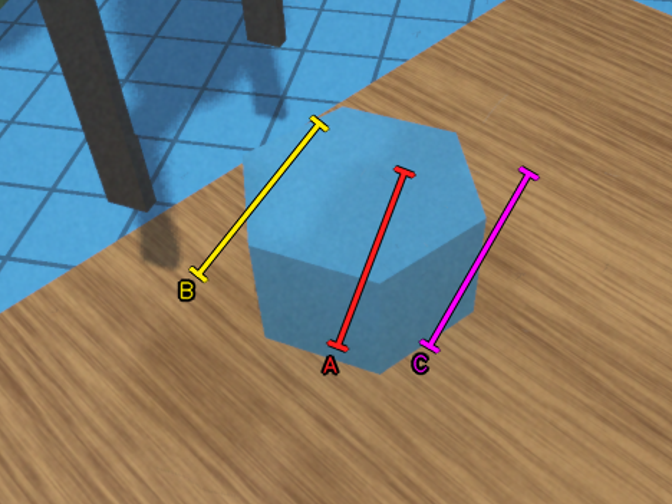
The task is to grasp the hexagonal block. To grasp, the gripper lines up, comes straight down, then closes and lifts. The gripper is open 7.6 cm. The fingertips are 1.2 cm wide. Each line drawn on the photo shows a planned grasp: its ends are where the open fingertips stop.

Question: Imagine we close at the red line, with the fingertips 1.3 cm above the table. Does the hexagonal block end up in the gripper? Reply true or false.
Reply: true
